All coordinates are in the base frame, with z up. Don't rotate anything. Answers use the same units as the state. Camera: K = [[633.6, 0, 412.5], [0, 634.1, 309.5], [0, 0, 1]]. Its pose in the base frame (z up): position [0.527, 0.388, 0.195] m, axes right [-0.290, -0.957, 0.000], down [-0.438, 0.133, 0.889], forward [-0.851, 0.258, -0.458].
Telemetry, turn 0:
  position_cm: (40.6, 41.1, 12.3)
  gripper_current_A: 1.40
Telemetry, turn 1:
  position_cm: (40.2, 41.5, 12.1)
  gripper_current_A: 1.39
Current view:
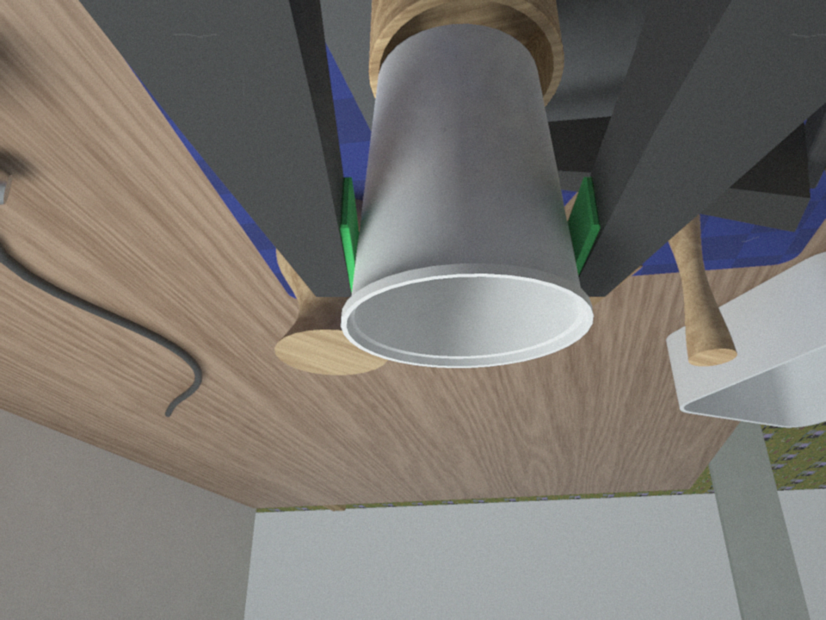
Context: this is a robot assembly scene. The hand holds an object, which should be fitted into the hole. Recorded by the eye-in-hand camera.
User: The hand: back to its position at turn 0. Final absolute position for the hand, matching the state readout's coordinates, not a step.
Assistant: (40.6, 41.1, 12.3)
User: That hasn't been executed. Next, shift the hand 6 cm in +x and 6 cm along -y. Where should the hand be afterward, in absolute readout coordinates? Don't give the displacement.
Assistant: (46.2, 35.5, 12.1)
